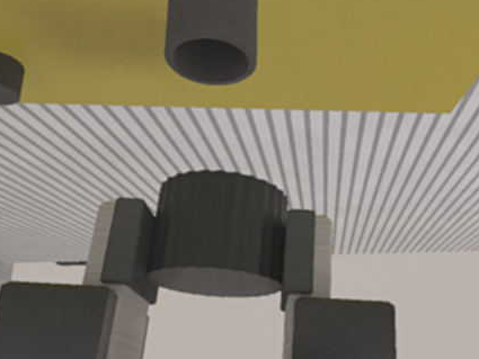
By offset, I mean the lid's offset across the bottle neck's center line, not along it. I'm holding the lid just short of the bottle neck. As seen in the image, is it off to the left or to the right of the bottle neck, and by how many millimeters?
To the right, 4 mm
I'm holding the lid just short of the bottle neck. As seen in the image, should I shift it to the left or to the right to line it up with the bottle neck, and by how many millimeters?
To the left, 4 mm
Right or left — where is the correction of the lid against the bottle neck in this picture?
Left
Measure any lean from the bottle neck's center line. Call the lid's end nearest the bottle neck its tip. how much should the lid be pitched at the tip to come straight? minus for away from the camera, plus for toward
+4°
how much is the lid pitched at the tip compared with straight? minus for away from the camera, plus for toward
-4°
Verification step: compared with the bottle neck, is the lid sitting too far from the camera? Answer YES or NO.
YES
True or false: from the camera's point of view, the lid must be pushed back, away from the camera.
False
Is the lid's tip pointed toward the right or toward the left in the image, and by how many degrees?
Toward the right, 4°
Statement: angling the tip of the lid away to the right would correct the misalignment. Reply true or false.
false
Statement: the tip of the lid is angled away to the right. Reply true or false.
true
